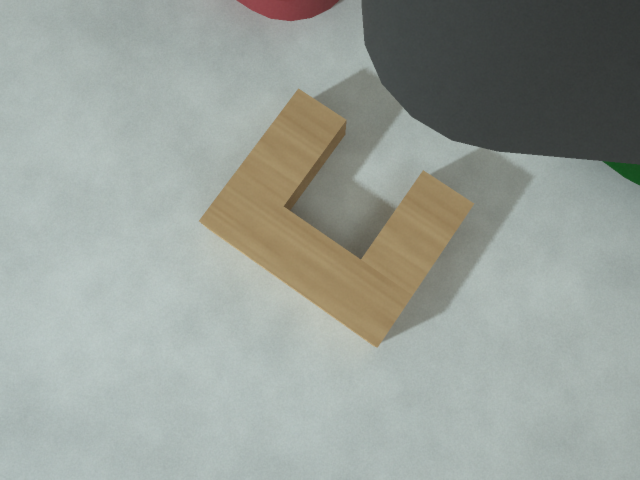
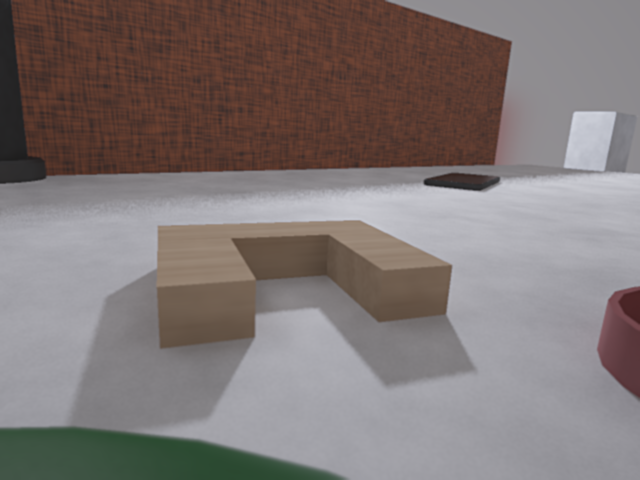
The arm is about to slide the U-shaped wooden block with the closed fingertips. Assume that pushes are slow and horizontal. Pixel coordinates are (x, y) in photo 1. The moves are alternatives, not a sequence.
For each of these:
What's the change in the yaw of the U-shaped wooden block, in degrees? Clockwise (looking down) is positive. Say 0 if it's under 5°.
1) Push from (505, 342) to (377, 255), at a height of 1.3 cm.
0
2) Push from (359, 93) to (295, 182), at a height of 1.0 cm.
-27
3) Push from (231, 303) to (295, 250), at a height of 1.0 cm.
0
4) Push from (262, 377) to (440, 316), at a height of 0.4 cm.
-23
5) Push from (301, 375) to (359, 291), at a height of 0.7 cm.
-18
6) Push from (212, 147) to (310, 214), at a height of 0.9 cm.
0
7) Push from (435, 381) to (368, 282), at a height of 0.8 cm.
0
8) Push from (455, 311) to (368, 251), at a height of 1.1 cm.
0
